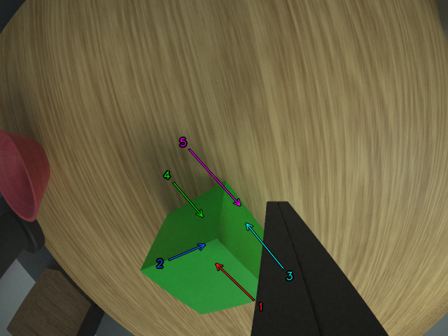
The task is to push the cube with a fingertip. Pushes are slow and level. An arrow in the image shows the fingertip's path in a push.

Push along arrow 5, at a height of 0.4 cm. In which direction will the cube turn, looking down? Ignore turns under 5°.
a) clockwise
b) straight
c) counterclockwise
a
